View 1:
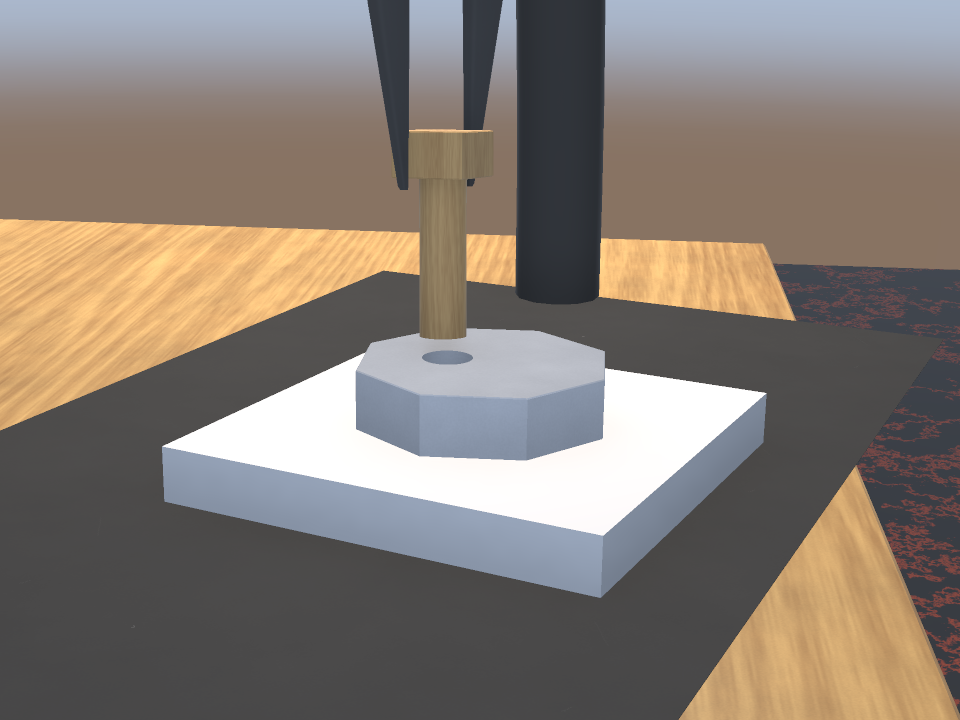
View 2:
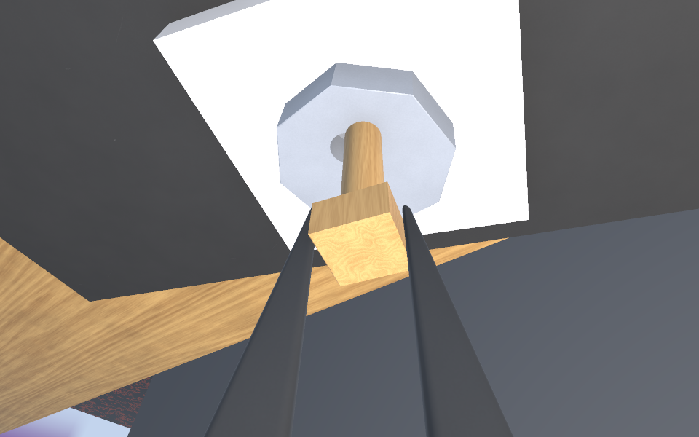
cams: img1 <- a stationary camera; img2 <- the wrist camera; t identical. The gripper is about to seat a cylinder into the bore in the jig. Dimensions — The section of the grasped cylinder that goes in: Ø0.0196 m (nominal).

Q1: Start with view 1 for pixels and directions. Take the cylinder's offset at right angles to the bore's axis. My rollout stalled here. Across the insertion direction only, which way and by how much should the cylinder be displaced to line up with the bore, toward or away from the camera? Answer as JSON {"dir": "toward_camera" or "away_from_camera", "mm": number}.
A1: {"dir": "toward_camera", "mm": 14}

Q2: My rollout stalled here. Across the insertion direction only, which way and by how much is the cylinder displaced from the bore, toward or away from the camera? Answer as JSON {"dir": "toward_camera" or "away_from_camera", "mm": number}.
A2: {"dir": "away_from_camera", "mm": 14}

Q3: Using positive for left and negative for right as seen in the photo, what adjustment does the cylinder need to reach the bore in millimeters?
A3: -2 mm

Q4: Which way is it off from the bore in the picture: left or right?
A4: Left

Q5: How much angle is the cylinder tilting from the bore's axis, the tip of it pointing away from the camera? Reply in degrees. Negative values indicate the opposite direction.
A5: -6.7

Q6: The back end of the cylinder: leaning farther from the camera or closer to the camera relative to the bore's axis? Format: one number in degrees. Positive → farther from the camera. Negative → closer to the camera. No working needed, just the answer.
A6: 6.7

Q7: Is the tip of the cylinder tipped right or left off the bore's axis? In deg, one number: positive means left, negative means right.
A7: -0.5
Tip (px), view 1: (442, 335)
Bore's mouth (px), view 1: (447, 357)
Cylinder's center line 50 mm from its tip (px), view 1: (442, 216)
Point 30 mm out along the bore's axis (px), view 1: (448, 286)
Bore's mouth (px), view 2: (348, 148)
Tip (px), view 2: (362, 138)
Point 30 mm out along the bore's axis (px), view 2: (342, 184)
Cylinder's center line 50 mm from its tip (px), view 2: (362, 196)
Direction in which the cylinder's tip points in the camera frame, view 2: [0.02, -0.66, 0.75]
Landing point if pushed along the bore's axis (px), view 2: (363, 132)
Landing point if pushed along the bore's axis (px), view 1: (442, 348)
